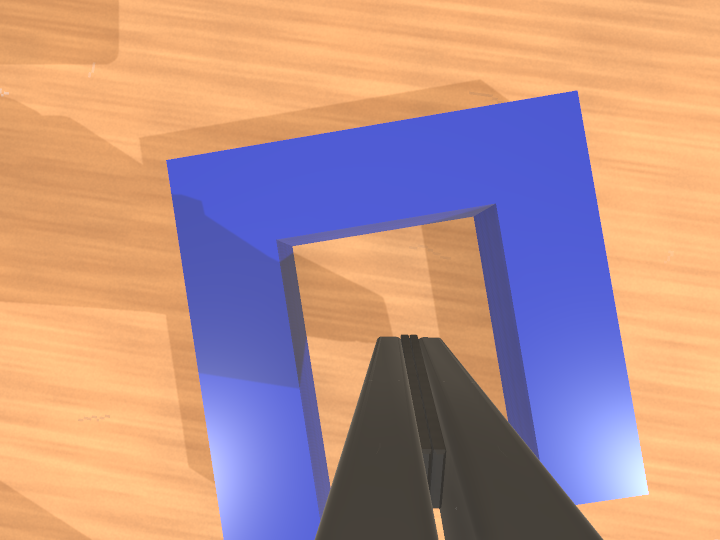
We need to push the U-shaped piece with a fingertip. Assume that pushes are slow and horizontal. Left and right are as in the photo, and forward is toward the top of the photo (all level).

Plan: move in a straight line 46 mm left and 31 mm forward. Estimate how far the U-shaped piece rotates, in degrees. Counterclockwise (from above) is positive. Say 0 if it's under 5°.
-17

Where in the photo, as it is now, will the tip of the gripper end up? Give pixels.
(225, 231)

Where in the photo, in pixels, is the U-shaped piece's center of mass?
(394, 289)

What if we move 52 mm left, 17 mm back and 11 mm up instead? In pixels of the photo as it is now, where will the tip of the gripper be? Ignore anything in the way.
(180, 438)

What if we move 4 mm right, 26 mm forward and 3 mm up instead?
(427, 247)

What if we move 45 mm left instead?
(230, 353)
